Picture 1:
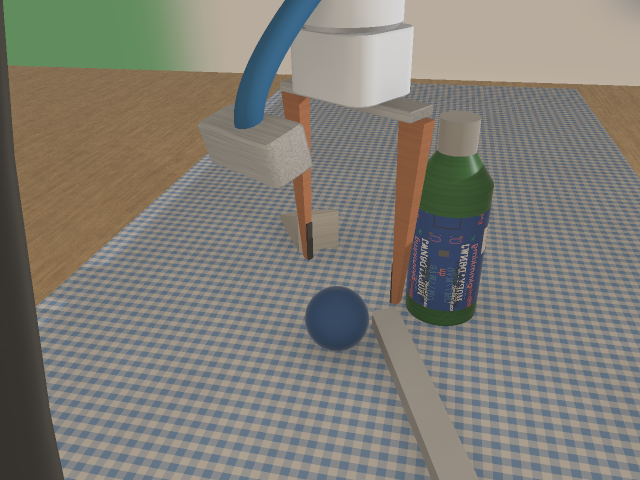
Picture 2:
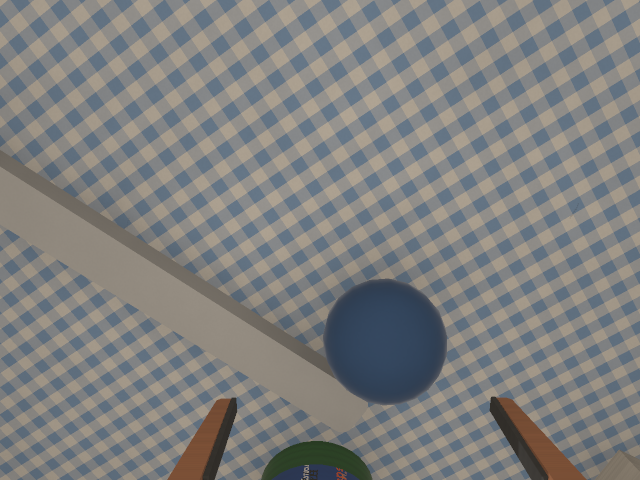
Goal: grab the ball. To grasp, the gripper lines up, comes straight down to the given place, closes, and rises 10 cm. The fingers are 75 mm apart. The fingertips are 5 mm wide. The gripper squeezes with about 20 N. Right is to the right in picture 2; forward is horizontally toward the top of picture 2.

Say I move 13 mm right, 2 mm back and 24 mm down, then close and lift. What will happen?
It slips out of the fingers as they lift.

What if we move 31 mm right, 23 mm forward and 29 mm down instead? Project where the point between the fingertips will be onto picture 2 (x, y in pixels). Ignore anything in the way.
[444, 296]

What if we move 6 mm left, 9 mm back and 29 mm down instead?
[338, 377]

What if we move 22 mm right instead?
[437, 404]

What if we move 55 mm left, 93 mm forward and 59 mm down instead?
[213, 93]

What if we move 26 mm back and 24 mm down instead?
[355, 425]
